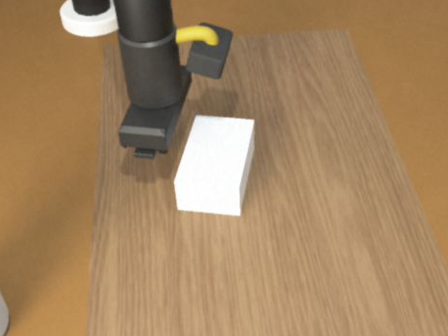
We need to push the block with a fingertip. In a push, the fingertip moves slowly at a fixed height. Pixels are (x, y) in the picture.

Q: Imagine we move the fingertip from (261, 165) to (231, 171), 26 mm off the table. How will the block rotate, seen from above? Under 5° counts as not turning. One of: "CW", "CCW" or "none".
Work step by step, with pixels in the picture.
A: In the picture, it goes mostly left.
The center of mass is at (217, 163). Projected to the push's height, it's at (216, 159).
The push's line passes below the center of mass.
Pushing left, below the center of mass, turns it clockwise.
Answer: CW
